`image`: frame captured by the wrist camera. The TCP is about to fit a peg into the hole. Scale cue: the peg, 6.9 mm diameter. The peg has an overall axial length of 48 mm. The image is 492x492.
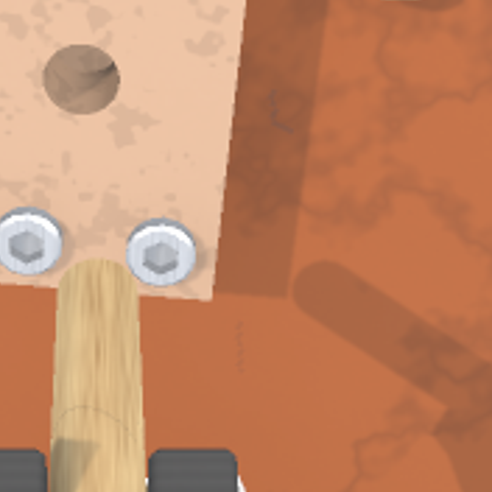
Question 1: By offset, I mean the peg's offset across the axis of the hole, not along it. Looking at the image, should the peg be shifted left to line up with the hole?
Yes

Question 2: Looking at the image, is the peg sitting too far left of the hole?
No

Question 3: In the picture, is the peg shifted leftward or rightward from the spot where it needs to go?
It's shifted rightward.

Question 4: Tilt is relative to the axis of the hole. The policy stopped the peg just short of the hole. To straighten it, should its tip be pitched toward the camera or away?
Its tip should be pitched toward the camera.

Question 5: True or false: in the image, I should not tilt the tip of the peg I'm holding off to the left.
True

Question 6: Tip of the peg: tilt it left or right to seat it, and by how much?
Right by 3°

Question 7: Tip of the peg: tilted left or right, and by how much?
Left by 3°

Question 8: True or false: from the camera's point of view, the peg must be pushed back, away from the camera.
False

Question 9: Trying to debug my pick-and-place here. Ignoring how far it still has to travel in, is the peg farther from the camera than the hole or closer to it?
Farther
